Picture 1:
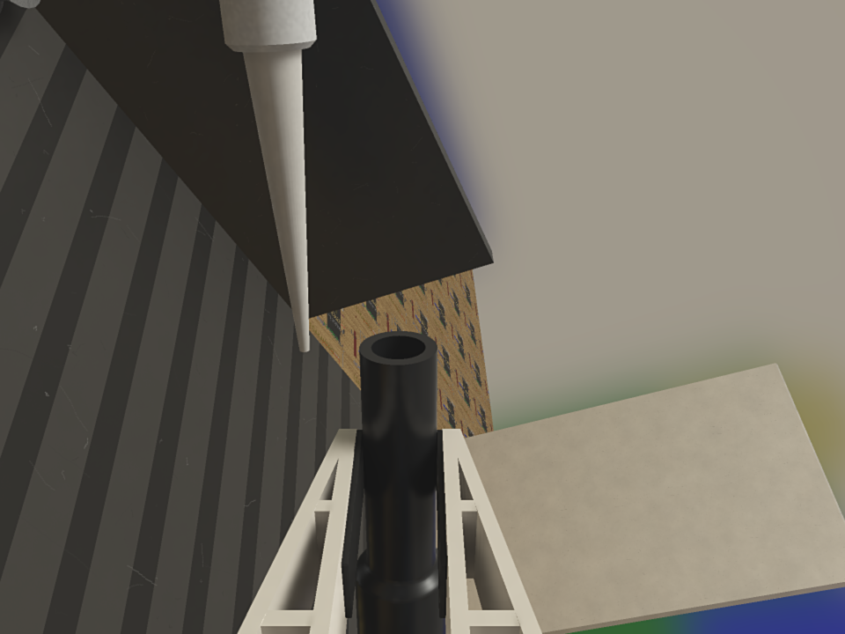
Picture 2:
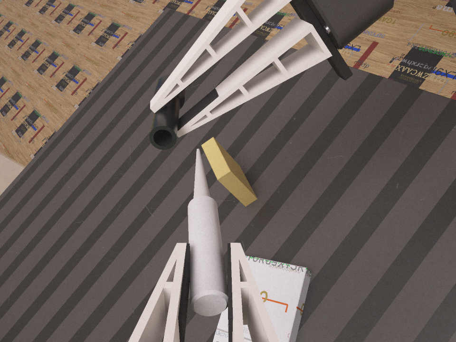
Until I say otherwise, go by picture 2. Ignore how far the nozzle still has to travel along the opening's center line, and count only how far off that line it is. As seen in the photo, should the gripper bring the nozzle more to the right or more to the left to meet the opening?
It should bring it more to the left.
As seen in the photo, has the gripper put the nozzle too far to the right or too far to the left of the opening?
It has put it too far to the right.
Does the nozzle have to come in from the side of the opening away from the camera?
Yes
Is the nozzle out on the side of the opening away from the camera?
Yes
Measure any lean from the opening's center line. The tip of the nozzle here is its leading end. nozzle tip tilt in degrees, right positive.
-2
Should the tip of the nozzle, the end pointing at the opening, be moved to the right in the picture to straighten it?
Yes
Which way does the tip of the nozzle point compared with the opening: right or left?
Left
